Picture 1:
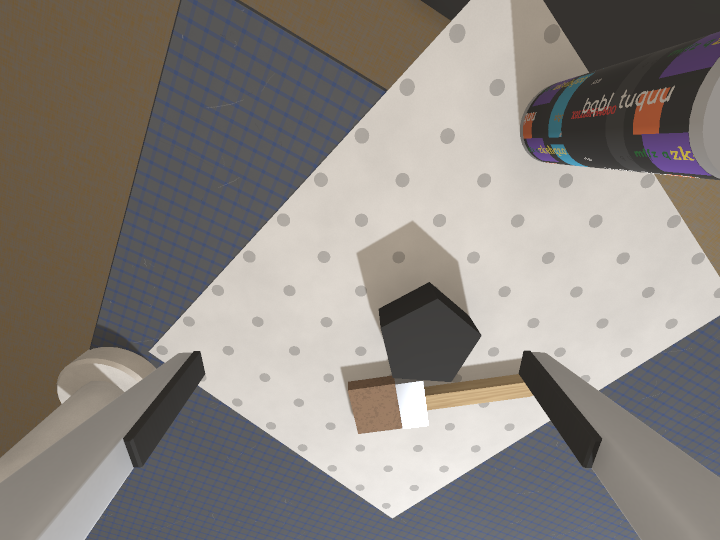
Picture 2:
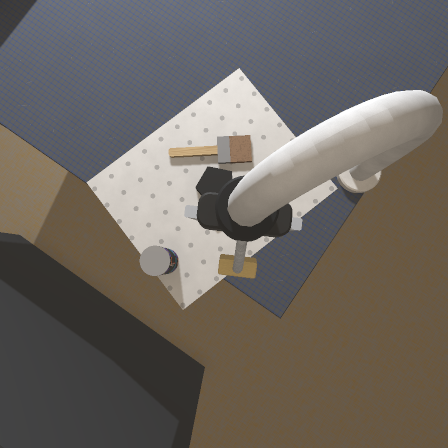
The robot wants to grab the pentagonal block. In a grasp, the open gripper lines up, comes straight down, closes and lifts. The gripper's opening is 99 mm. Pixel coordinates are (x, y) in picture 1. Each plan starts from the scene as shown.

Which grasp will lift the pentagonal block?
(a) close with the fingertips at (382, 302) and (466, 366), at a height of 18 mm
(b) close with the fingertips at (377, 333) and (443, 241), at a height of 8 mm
(a)

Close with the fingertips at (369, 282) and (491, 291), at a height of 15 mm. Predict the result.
It slips out as the fingers close.

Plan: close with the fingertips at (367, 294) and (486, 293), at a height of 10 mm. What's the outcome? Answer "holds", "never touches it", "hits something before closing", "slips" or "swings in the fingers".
slips

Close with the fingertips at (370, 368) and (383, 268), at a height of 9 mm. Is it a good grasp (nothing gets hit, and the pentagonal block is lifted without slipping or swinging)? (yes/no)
no

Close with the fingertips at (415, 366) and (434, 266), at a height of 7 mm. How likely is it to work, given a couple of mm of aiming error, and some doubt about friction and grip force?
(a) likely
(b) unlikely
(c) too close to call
a

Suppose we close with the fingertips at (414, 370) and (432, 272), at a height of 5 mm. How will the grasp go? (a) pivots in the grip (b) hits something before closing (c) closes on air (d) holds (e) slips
b
